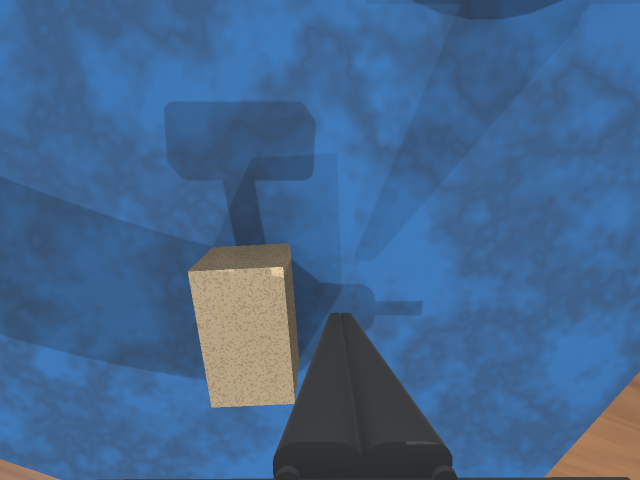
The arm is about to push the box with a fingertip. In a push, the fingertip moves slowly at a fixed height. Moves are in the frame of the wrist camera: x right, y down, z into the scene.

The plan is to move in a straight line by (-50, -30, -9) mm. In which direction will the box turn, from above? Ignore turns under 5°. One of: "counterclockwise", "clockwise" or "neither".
counterclockwise

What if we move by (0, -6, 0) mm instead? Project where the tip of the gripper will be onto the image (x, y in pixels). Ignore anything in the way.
(340, 304)

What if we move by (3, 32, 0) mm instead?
(346, 381)

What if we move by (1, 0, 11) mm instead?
(340, 311)
